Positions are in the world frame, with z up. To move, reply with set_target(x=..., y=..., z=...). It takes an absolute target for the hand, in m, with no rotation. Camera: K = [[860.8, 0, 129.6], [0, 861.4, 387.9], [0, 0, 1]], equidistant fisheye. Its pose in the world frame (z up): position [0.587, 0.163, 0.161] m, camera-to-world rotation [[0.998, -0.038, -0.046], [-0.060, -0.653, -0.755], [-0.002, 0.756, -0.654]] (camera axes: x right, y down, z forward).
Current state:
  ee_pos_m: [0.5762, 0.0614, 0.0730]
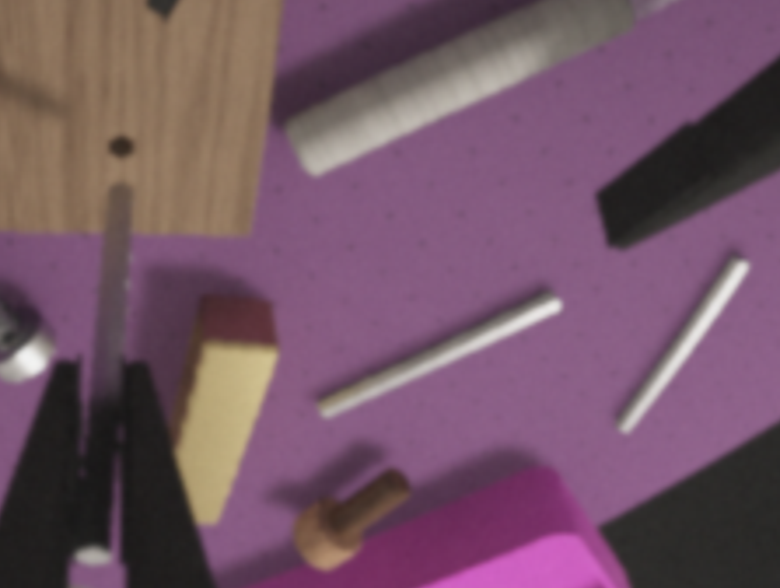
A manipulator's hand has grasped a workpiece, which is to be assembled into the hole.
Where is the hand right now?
[0.5762, 0.0614, 0.0730]

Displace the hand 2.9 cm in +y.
set_target(x=0.5762, y=0.0904, z=0.0730)
